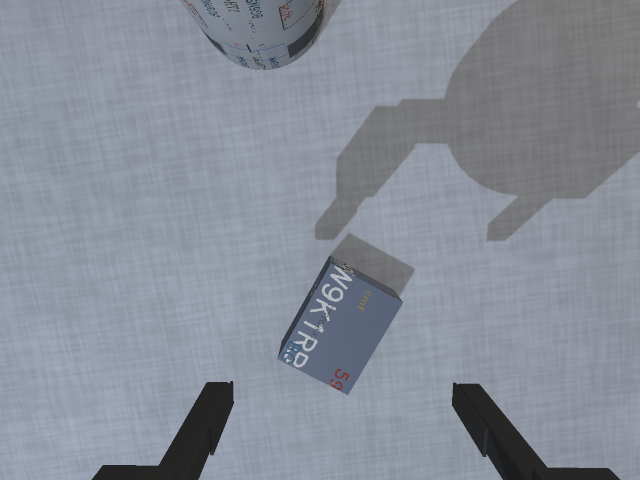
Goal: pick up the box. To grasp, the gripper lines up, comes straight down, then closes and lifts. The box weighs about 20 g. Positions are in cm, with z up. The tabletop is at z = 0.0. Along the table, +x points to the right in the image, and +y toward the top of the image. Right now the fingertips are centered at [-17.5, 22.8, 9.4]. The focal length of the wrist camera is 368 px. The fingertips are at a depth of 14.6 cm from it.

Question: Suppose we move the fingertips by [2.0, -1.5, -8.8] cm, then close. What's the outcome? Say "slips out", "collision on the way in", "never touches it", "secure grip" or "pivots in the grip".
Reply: collision on the way in

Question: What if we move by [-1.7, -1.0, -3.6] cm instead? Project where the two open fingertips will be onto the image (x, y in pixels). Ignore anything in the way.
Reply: [217, 370] and [391, 371]

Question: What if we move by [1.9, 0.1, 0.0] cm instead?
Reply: [282, 389] and [501, 390]
